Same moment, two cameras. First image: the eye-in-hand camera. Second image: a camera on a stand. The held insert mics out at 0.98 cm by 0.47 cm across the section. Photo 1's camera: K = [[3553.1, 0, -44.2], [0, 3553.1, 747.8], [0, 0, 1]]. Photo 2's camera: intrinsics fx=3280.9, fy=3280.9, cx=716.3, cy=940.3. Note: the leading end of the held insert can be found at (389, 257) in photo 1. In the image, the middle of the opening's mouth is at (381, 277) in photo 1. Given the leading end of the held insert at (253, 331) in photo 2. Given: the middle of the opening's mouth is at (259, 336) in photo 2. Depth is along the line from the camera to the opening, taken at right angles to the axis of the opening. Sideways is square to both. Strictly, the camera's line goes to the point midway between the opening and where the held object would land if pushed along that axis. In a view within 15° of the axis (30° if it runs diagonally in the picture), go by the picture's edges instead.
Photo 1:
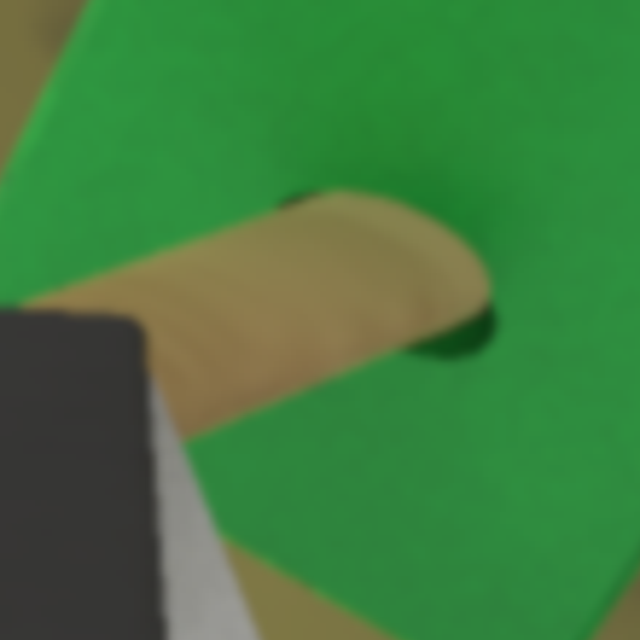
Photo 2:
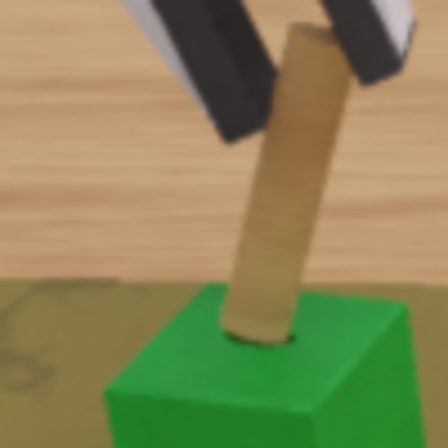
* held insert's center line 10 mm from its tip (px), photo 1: (253, 311)
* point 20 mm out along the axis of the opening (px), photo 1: (258, 486)
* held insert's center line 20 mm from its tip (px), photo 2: (282, 211)
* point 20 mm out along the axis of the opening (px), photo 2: (239, 207)
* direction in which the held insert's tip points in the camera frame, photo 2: [-0.29, 0.71, 0.64]
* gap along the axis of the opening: 1.9 mm
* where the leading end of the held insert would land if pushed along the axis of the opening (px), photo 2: (255, 342)
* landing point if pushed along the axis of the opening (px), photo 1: (399, 240)
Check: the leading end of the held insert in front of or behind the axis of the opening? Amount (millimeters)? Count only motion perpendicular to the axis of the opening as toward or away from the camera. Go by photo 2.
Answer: 1.7 mm in front
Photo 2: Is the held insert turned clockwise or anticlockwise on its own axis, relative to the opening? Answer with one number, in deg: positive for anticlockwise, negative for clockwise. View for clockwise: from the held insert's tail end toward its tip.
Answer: 20
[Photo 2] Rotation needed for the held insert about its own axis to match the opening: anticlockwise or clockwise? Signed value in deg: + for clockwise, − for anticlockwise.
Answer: 20
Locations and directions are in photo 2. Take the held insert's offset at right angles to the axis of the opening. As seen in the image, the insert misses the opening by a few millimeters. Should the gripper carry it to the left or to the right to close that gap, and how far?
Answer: To the right, 0.8 mm
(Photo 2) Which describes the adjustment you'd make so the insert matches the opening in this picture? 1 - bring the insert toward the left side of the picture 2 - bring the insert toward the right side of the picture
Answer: 2
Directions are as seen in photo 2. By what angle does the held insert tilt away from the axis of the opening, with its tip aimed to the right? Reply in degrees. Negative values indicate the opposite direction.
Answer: -19
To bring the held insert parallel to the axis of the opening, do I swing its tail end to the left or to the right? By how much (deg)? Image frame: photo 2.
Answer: 19° left
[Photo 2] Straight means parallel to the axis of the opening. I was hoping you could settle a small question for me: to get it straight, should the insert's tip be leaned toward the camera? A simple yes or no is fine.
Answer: Yes
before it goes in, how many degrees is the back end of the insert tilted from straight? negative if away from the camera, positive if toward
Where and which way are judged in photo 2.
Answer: +9°
